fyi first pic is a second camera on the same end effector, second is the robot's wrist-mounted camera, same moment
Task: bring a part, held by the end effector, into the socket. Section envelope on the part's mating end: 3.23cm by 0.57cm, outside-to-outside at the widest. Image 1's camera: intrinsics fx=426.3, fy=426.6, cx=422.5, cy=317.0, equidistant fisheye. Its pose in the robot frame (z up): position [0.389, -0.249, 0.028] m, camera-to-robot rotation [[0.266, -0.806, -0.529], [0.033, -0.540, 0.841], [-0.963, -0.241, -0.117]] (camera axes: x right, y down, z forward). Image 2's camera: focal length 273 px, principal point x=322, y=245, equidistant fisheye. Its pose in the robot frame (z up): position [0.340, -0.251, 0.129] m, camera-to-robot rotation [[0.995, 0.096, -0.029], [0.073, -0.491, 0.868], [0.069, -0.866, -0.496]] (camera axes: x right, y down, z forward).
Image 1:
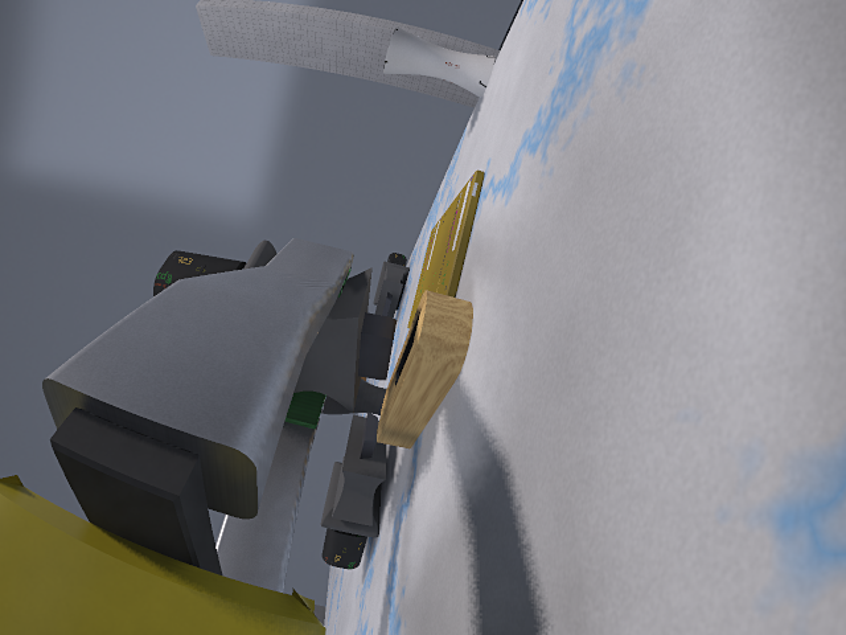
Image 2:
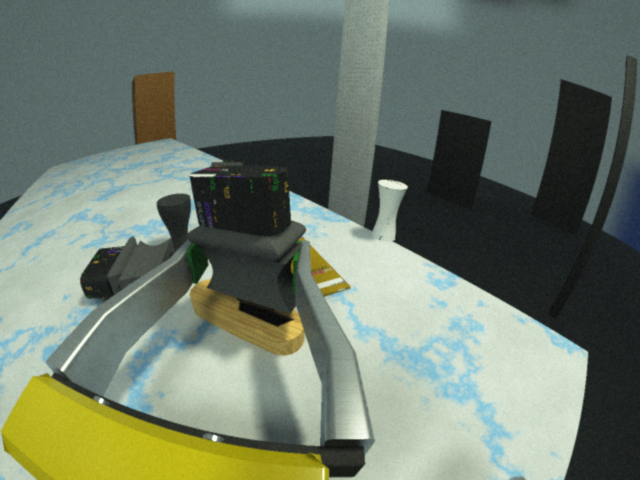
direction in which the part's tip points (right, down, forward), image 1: [0.98, 0.18, 0.05]
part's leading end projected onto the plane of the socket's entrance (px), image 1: x=403, y=357
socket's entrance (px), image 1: x=405, y=355
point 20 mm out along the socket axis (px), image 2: x=259, y=287
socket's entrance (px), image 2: x=261, y=313
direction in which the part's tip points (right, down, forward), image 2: [0.02, 0.88, 0.47]
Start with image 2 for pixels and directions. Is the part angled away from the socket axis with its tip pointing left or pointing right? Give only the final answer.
right
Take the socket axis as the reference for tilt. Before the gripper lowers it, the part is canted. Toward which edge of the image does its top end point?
Left
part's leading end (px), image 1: x=390, y=354
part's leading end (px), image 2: x=256, y=303
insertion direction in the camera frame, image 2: [-0.07, 0.87, 0.50]
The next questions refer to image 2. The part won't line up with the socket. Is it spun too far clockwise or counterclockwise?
It's spun 2° too far counterclockwise.
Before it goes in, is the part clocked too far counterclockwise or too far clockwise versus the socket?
counterclockwise
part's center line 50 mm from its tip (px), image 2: x=242, y=226
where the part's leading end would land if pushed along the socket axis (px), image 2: x=257, y=308
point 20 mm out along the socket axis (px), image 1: x=346, y=341
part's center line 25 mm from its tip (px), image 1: x=319, y=341
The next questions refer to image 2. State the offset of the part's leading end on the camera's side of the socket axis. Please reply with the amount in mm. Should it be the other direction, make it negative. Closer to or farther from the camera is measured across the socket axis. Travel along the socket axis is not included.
-4.2
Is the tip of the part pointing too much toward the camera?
Yes
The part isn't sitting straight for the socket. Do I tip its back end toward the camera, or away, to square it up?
Toward
